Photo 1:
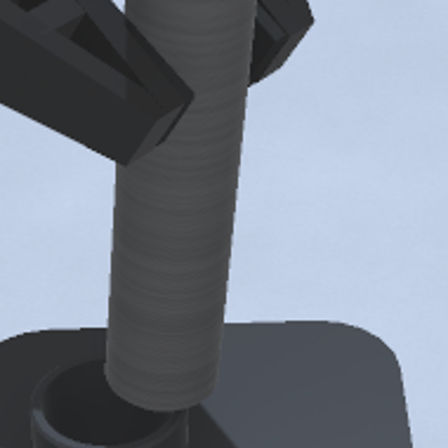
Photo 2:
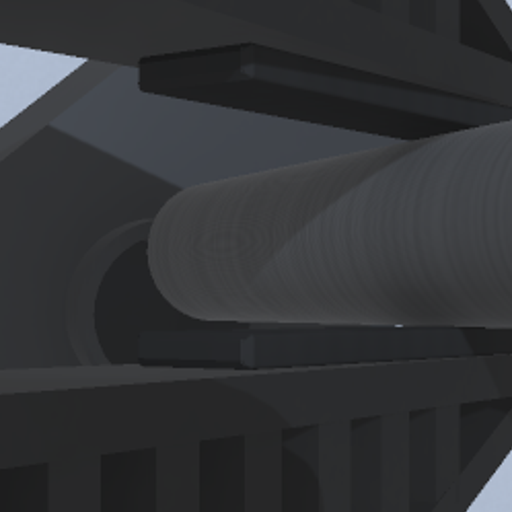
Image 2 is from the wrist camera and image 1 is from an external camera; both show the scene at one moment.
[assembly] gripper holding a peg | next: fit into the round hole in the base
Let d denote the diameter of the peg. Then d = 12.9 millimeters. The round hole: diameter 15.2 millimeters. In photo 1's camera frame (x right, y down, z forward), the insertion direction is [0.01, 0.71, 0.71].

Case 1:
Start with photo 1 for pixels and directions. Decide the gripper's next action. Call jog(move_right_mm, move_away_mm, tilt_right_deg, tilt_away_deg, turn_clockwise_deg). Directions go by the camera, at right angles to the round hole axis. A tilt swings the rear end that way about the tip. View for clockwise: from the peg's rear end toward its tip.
jog(-6.2, -2.3, -5, 1, 0)
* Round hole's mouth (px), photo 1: (108,401)
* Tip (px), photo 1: (161,381)
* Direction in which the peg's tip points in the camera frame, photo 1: [-0.08, 0.70, 0.71]
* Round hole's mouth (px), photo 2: (174,313)
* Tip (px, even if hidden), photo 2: (208,252)
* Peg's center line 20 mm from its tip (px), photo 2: (299,244)
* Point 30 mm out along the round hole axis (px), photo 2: (286,334)
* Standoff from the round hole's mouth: 0.6 mm
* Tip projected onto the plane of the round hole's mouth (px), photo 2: (206,252)
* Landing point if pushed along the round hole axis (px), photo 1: (161,385)

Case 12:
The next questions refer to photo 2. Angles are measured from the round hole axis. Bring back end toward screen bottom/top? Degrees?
Toward screen bottom, 3°
